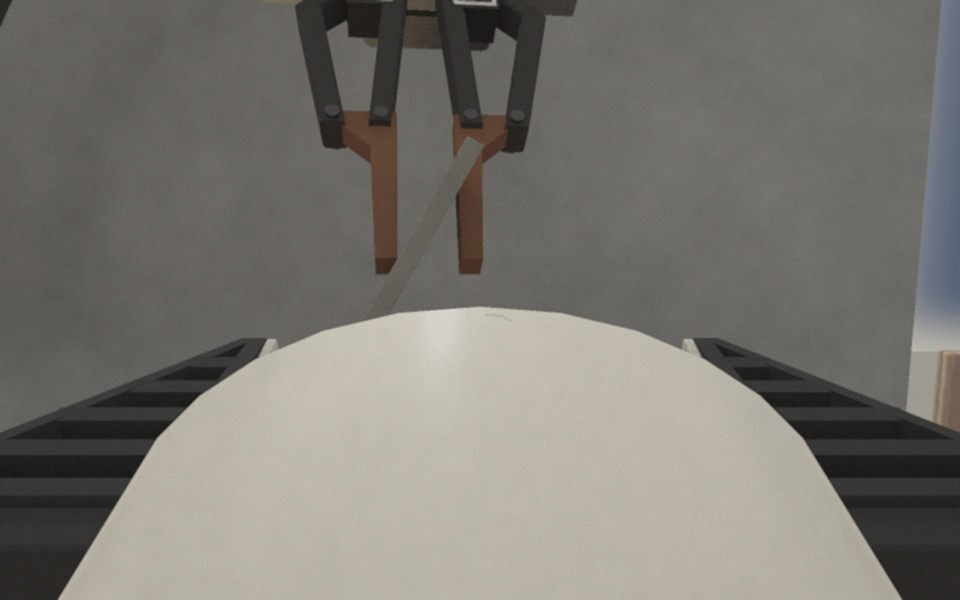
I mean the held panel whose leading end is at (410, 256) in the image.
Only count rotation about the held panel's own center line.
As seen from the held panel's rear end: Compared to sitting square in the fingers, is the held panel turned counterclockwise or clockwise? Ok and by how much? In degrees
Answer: 29° counterclockwise
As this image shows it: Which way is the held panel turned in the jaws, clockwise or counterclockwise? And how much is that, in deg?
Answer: 29° clockwise
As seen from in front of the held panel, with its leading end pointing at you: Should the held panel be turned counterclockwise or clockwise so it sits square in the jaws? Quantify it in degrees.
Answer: 29° counterclockwise
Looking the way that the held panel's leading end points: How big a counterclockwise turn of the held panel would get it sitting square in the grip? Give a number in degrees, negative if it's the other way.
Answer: -29
